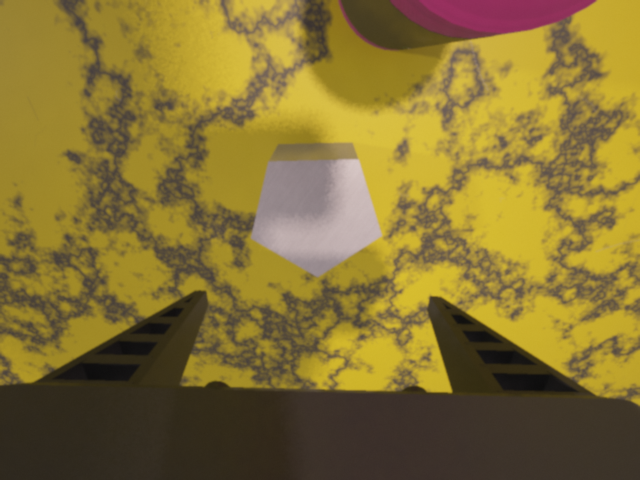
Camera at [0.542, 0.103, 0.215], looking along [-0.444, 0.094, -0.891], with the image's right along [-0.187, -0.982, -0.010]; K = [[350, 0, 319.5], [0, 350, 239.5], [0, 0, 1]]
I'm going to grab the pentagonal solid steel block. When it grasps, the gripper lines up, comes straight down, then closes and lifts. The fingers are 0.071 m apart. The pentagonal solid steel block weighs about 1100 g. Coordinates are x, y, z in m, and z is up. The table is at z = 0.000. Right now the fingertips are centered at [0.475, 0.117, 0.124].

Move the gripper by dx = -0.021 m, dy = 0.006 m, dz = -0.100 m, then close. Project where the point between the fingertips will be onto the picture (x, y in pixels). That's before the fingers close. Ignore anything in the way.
[316, 229]

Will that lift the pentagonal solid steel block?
No.
